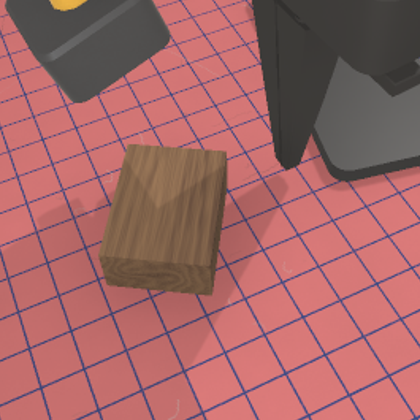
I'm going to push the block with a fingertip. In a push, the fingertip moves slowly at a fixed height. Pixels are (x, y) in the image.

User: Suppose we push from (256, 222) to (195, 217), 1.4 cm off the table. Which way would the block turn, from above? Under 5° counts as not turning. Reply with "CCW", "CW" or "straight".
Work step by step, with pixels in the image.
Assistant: In the image, it goes mostly left.
The center of mass is at (168, 216).
The push's line passes through the center of mass.
Pushing left, through the center of mass, slides it with almost no turn.
Answer: straight
